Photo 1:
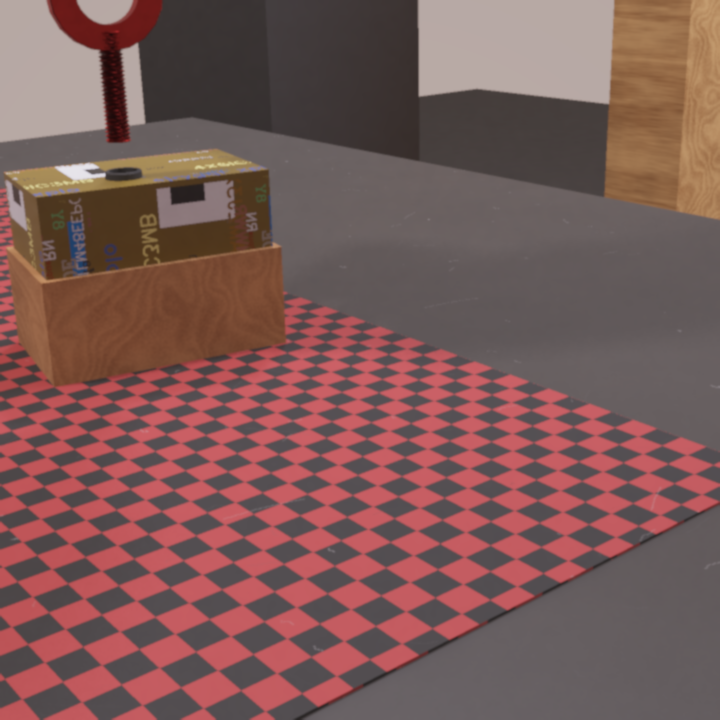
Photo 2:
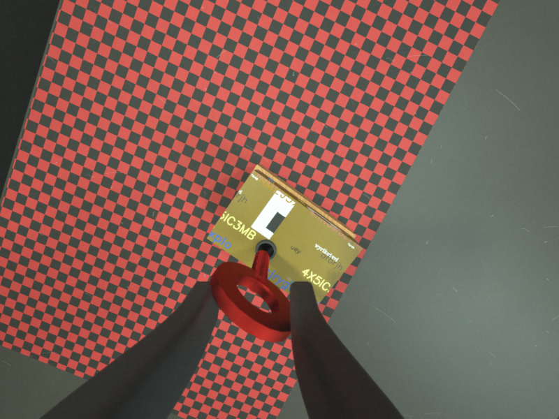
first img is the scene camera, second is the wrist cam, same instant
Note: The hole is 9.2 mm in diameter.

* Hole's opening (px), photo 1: (123, 170)
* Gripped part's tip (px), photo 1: (118, 141)
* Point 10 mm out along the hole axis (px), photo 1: (120, 139)
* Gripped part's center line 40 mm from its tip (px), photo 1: (106, 9)
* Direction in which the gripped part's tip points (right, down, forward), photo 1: [0.02, 0.94, 0.34]
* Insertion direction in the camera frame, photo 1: [0.03, 0.94, 0.35]
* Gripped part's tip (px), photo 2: (262, 257)
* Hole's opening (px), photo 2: (265, 250)
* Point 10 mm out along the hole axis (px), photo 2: (264, 256)
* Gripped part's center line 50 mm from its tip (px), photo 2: (253, 304)
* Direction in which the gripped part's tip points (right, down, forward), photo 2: [0.00, -0.16, 0.99]
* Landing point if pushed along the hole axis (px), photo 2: (263, 251)
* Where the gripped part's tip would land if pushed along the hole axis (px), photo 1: (121, 171)
